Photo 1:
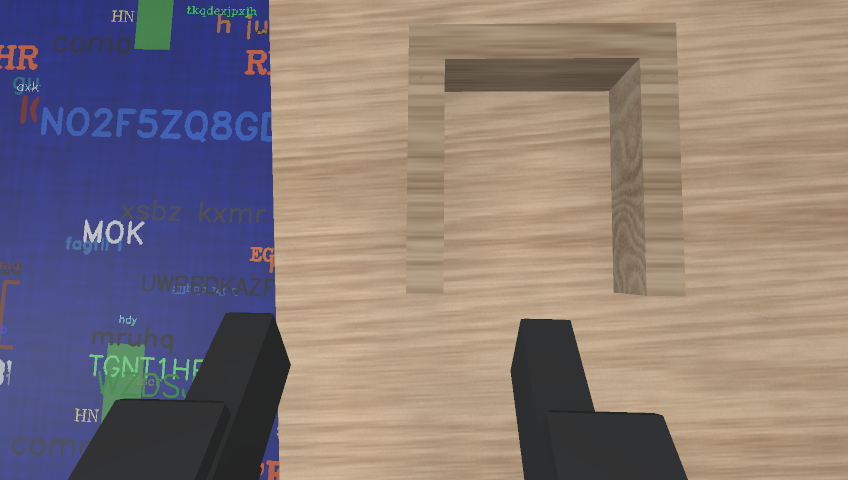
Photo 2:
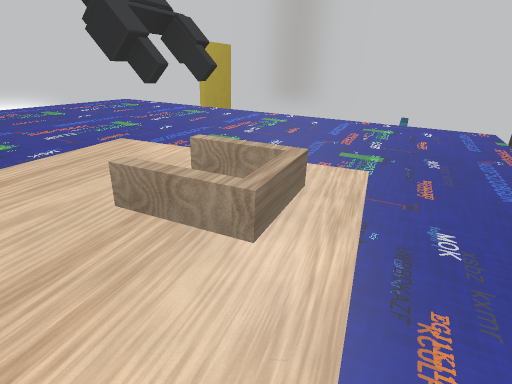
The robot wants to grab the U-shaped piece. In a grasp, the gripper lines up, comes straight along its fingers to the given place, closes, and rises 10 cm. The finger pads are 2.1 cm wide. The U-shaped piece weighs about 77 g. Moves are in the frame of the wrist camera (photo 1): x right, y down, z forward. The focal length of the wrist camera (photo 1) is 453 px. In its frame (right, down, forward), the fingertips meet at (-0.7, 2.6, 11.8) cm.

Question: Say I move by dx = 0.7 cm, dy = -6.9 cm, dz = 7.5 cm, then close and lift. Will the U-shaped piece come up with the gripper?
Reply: Yes

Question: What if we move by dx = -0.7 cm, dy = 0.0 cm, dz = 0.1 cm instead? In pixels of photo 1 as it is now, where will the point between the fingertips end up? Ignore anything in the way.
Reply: (372, 338)

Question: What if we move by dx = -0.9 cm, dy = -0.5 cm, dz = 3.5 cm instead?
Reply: (376, 302)

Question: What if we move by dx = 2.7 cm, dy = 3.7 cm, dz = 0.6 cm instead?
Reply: (498, 470)

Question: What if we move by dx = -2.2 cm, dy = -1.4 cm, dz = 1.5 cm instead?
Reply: (327, 280)
